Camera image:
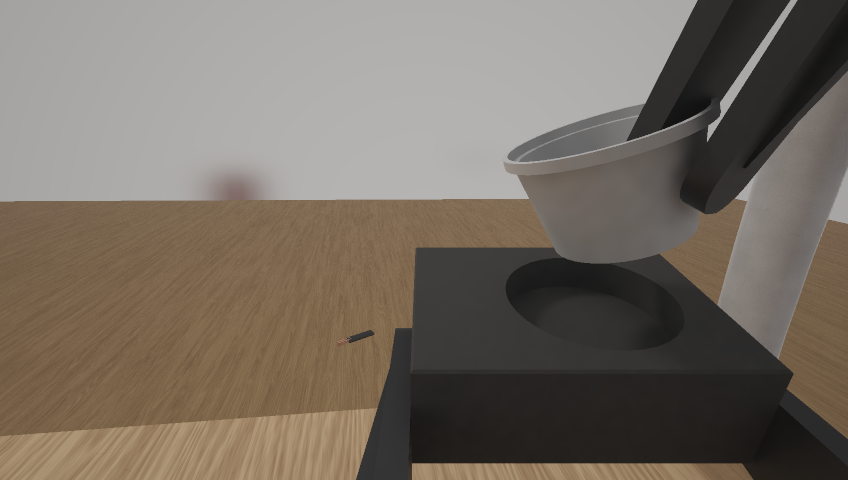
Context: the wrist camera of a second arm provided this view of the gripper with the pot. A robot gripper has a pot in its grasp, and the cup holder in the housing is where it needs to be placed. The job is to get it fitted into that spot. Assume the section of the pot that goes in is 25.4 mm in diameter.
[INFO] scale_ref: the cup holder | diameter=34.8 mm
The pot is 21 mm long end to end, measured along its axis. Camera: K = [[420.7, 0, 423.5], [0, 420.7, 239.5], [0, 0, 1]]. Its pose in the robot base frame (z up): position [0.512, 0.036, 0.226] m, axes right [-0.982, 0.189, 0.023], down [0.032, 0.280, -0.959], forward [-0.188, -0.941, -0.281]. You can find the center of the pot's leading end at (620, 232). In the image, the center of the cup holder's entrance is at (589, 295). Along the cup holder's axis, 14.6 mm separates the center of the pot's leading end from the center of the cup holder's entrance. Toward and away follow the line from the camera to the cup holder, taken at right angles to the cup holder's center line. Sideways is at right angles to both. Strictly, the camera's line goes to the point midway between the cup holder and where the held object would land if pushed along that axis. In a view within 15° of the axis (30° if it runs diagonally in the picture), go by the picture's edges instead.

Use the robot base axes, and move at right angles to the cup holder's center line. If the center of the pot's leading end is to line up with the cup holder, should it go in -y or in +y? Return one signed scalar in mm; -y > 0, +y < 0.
1.0
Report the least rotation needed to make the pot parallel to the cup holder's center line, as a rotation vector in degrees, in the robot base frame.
[-10, -17, 3]
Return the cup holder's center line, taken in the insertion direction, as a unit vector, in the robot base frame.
[-0.05, -0.14, -0.99]
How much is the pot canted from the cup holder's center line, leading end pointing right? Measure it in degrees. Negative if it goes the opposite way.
20.1
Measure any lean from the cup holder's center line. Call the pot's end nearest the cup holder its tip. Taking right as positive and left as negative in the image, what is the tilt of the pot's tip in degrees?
20.1°
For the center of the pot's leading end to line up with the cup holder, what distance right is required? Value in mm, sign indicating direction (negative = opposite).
-3.3
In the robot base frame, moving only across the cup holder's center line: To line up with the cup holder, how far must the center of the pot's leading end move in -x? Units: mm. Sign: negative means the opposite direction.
-3.4
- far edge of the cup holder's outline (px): (597, 261)
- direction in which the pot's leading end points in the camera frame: [0.33, 0.90, 0.29]
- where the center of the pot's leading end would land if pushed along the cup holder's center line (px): (607, 296)
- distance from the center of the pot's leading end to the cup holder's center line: 3.6 mm
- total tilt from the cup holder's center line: 20.3°
